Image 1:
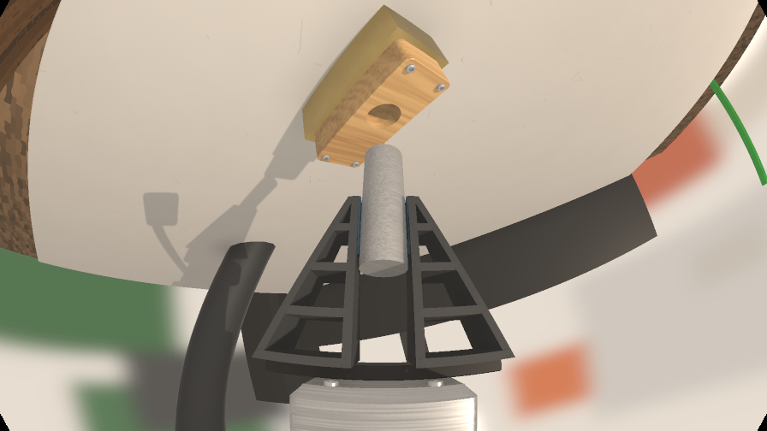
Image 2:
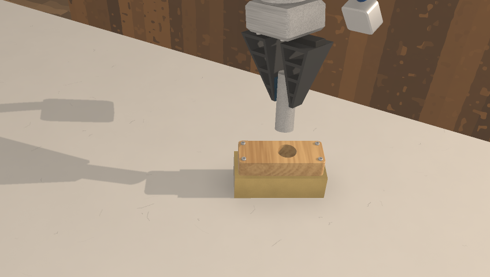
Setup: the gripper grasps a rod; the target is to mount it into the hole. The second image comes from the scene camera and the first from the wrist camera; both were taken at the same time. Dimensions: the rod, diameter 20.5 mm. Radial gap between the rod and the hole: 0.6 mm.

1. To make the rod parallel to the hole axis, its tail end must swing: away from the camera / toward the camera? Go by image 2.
Toward
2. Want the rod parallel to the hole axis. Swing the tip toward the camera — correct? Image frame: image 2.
No
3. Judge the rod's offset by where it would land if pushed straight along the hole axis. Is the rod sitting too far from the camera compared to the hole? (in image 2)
Yes
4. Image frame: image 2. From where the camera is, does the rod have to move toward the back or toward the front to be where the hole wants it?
front
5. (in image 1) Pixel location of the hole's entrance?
(383, 116)
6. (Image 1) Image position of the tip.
(383, 157)
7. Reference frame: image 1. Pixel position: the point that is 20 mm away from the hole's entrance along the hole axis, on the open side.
(391, 141)
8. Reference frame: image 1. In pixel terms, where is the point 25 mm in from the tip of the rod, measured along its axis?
(383, 194)
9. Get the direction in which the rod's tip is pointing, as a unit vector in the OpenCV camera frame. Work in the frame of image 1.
[0.00, -0.84, 0.54]
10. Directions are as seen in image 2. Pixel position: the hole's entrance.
(286, 151)
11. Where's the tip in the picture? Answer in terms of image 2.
(284, 128)
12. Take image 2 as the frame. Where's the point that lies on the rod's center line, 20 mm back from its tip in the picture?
(285, 111)
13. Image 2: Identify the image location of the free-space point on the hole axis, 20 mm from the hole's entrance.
(288, 137)
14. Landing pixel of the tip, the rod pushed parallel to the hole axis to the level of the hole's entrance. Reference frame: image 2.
(281, 148)
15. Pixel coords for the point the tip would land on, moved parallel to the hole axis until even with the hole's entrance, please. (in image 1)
(372, 119)
